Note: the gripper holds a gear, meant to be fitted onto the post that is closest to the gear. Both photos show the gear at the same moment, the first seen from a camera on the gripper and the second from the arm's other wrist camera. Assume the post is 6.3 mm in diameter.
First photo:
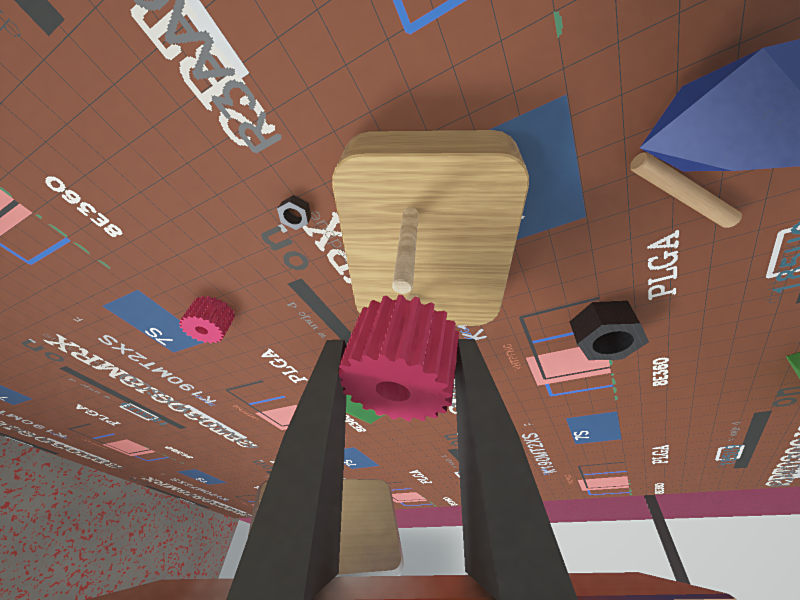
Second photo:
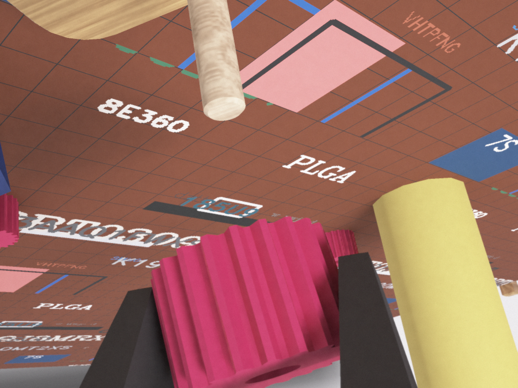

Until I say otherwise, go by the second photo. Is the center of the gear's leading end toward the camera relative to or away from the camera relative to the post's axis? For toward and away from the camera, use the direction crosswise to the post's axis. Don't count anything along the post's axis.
Away
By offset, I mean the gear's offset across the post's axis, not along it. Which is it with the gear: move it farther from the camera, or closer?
Move it closer to the camera, 5 mm.
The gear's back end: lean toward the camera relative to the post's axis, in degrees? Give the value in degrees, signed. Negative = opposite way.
+1.7
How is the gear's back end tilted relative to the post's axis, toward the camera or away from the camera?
Toward
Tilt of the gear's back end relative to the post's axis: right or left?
Right
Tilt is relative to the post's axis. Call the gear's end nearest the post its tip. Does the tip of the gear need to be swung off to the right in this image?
Yes.
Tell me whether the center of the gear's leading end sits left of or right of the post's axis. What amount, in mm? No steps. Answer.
Left, 1 mm
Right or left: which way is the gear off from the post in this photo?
It's off to the left.
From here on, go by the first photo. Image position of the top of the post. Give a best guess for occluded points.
(402, 287)
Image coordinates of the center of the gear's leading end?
(407, 332)
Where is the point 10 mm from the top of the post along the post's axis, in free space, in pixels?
(399, 311)
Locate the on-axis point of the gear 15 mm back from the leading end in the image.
(394, 383)
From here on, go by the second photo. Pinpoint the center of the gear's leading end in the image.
(238, 257)
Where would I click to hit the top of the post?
(225, 111)
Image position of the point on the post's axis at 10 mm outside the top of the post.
(234, 172)
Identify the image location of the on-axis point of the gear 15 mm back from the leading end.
(268, 359)
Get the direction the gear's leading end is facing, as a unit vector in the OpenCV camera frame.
[-0.28, -0.87, 0.40]
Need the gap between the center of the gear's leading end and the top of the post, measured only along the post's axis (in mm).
21 mm
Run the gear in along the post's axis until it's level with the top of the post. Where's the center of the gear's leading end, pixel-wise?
(219, 130)
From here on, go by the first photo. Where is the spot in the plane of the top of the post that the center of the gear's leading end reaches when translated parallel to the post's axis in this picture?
(412, 276)
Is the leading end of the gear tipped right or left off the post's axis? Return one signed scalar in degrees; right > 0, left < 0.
+7.2
